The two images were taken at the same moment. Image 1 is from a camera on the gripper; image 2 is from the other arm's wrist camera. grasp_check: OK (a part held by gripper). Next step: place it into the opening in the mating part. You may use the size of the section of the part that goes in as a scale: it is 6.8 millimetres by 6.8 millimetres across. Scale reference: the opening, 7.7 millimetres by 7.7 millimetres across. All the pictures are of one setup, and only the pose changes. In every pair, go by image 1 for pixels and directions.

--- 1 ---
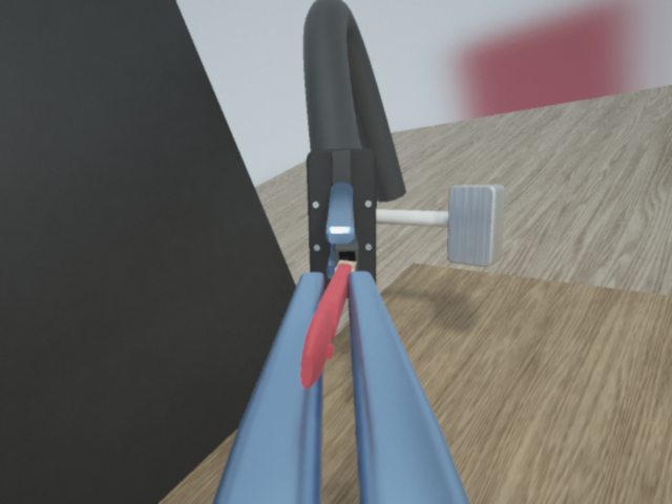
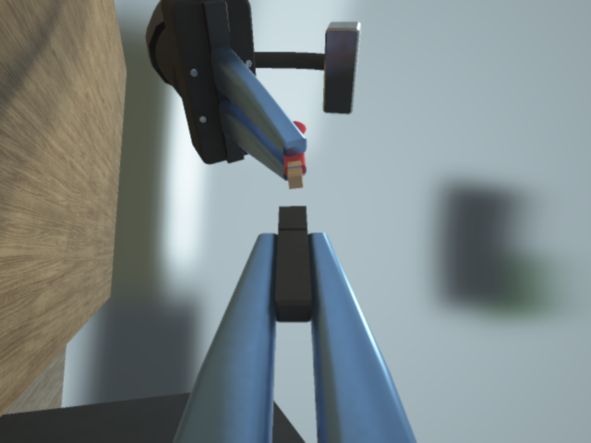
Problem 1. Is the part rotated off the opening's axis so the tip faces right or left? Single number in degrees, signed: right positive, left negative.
6
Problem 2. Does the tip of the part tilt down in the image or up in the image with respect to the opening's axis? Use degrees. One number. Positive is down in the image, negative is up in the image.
0
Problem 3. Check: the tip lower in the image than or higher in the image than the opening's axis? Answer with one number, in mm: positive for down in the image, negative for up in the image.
-1.5
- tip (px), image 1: [347, 269]
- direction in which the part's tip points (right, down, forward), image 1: [0.13, -0.20, 0.97]
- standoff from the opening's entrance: 24.9 mm

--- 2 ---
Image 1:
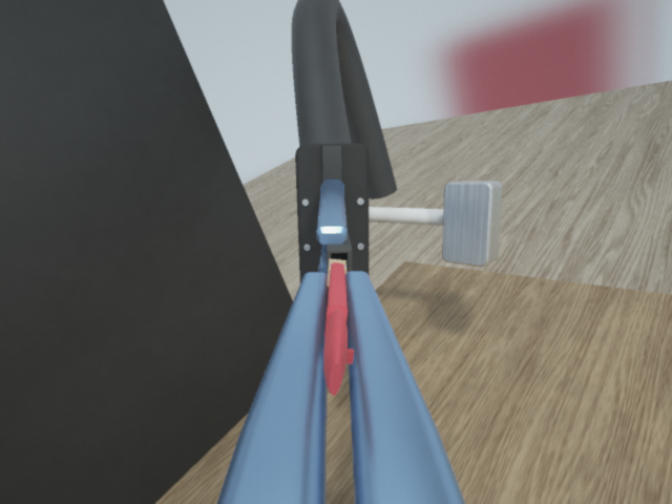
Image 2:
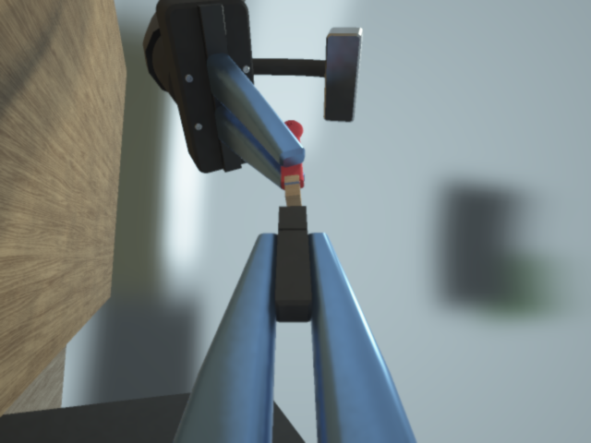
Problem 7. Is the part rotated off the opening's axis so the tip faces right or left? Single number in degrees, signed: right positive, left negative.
0
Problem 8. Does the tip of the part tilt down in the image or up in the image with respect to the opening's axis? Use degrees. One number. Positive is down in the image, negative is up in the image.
-1
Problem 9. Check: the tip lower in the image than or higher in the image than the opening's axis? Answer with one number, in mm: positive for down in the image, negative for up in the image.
-0.4
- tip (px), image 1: [336, 267]
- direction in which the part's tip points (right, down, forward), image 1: [0.01, -0.22, 0.97]
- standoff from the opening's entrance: 11.9 mm

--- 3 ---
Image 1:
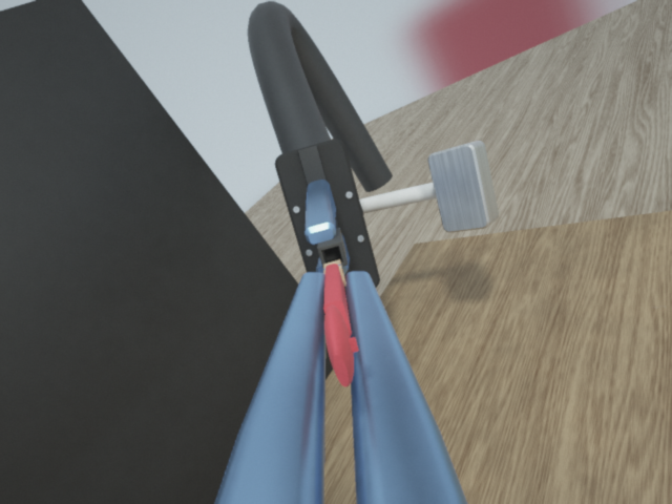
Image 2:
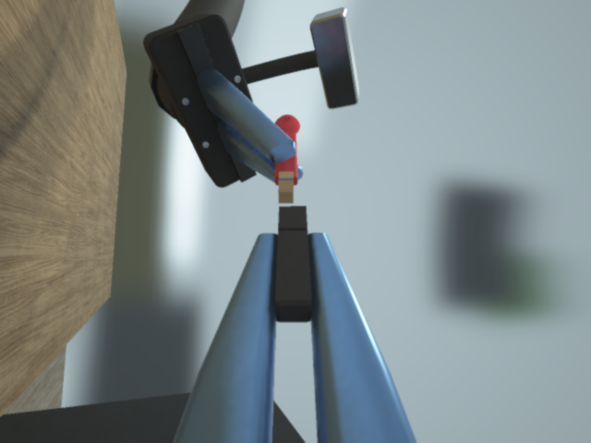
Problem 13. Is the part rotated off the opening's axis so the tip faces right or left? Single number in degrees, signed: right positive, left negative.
-1
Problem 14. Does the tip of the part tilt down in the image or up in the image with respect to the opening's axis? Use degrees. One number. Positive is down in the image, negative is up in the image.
0
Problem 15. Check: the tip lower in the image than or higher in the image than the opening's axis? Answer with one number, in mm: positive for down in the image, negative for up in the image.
2.8
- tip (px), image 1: [334, 269]
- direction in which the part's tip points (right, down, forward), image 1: [-0.01, -0.19, 0.98]
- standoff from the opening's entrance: 12.8 mm

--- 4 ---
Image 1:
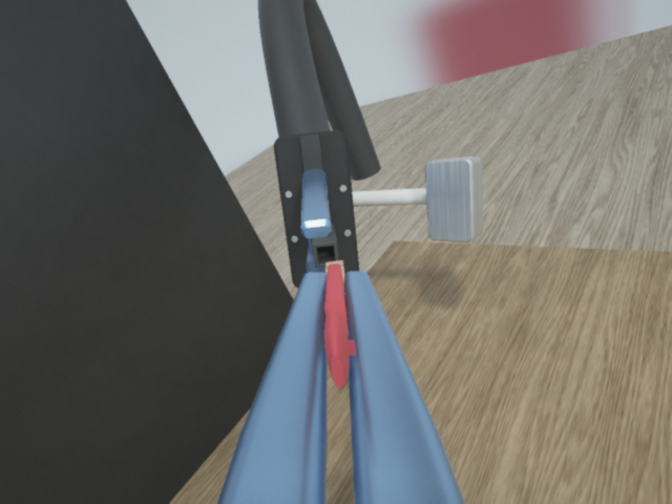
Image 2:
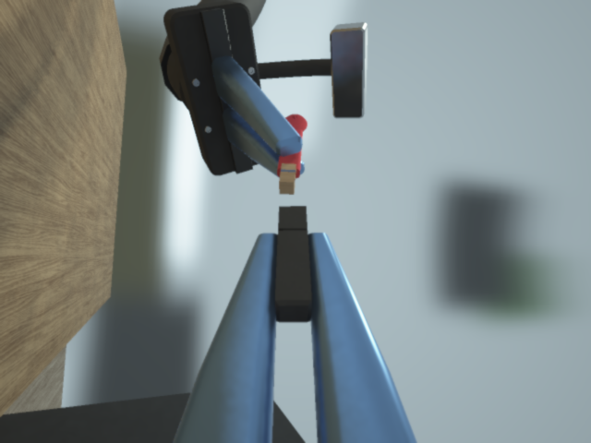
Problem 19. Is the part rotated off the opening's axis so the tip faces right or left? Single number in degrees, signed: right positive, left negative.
2
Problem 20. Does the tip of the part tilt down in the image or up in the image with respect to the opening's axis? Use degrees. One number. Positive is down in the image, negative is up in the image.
3
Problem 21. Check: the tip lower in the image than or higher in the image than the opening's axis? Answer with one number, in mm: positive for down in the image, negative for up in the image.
2.2
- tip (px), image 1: [335, 269]
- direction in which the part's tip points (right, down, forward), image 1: [0.00, -0.20, 0.98]
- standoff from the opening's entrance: 15.3 mm

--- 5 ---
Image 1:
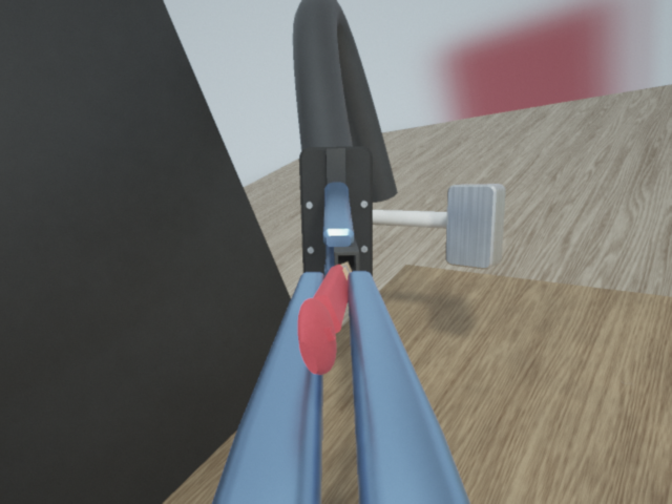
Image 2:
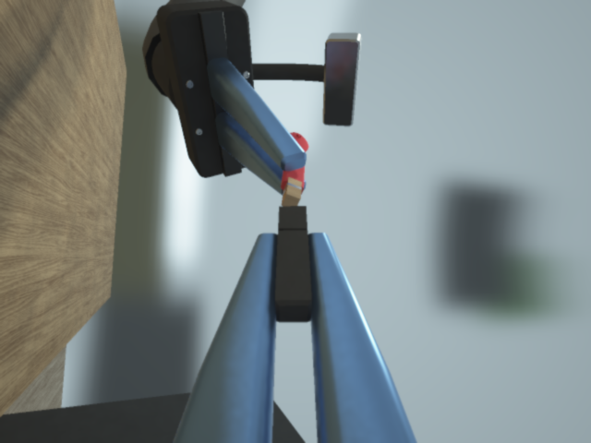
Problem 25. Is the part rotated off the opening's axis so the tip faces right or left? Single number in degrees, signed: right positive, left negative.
6
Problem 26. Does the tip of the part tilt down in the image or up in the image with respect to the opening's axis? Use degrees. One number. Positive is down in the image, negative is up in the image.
3
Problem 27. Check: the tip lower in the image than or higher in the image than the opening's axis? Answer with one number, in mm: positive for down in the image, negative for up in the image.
0.8
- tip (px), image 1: [343, 272]
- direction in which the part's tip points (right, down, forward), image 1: [0.10, -0.15, 0.98]
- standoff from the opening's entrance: 11.9 mm
